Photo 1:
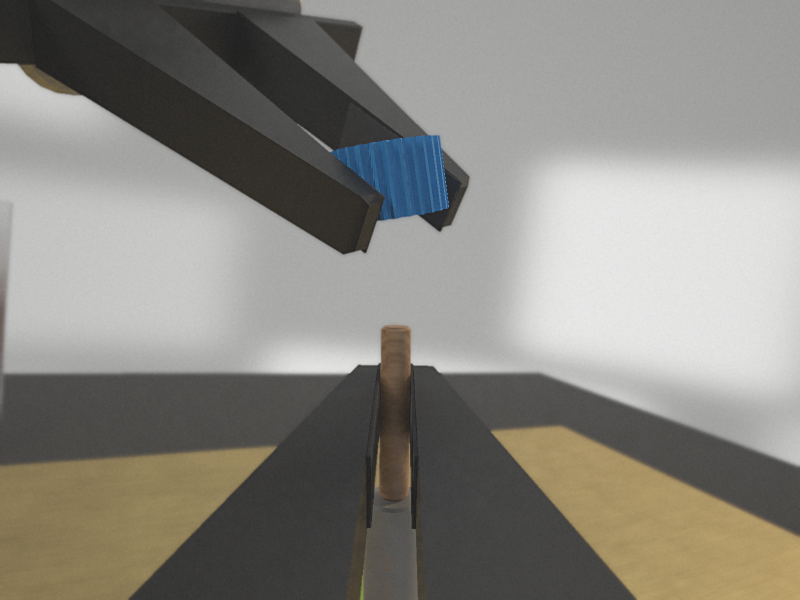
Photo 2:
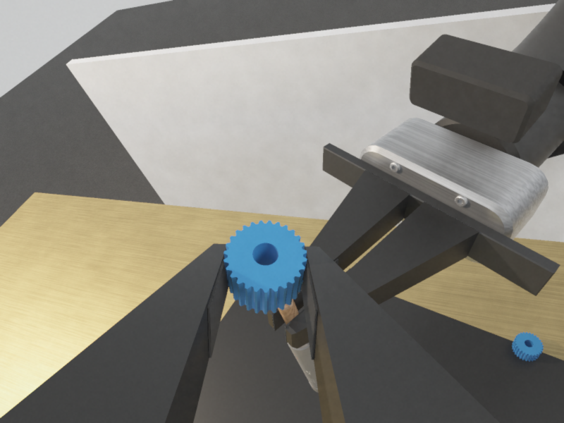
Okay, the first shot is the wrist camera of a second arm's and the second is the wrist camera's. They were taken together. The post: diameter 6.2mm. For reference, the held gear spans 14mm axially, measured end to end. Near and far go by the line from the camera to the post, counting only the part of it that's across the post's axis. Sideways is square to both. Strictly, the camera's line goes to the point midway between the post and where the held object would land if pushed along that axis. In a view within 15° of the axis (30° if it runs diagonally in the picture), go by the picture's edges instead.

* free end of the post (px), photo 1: (396, 326)
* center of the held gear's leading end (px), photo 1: (395, 214)
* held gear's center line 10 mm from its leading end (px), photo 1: (387, 164)
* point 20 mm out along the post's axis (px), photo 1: (397, 225)
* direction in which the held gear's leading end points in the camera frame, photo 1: [0.15, 0.96, 0.23]
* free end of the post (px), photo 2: (284, 301)
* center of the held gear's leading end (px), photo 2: (265, 278)
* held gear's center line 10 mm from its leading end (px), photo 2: (265, 261)
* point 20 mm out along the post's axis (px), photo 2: (272, 274)
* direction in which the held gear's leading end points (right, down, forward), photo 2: [-0.04, 0.60, 0.80]
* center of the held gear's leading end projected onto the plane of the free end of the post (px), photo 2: (279, 307)
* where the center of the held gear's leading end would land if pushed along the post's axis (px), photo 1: (393, 324)

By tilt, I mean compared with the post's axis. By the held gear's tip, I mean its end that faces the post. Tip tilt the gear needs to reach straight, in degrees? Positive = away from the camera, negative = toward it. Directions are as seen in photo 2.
-6°

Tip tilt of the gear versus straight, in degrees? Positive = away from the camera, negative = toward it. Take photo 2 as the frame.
+6°

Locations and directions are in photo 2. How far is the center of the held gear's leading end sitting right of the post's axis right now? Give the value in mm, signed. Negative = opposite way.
-2.3

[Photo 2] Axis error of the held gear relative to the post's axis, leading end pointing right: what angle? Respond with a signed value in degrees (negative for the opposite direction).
-12

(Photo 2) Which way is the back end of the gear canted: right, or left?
It's canted right.

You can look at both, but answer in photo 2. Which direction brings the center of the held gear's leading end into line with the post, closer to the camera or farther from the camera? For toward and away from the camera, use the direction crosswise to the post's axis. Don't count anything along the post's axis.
farther

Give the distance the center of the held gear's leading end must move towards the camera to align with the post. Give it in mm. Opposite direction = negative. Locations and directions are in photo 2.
-1.4

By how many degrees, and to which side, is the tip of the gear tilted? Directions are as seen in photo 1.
9° to the right
